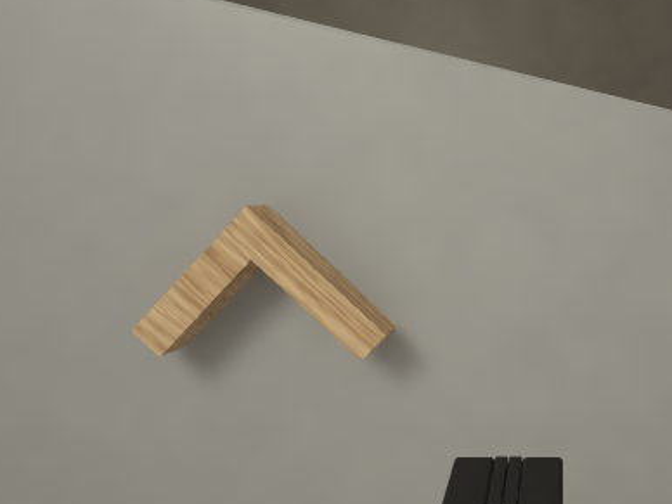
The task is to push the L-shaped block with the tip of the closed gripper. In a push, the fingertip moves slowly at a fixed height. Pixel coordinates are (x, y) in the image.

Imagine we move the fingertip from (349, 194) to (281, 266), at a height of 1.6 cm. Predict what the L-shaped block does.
It slides along with almost no turn.
